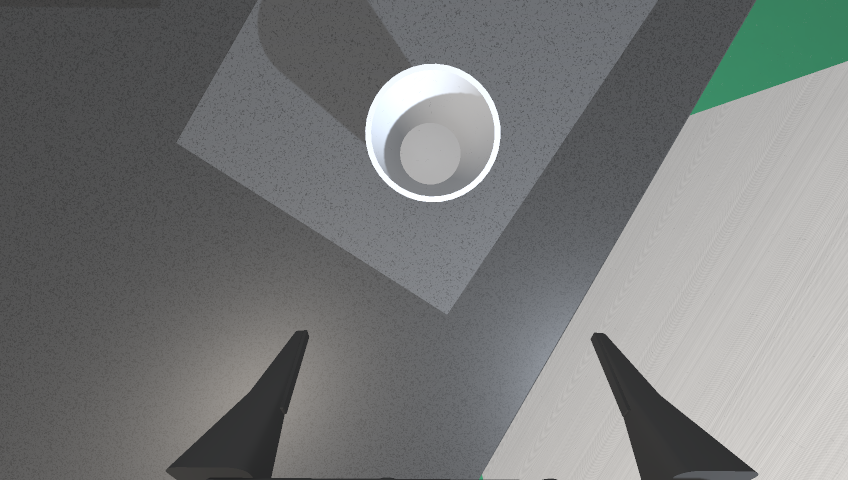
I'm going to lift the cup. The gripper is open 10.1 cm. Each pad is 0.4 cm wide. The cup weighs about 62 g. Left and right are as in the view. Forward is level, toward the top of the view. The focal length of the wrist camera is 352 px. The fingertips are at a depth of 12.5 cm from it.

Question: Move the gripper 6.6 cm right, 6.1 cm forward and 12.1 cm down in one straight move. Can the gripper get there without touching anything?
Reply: No

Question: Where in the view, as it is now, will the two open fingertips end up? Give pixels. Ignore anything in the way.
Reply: (460, 182) and (608, 184)
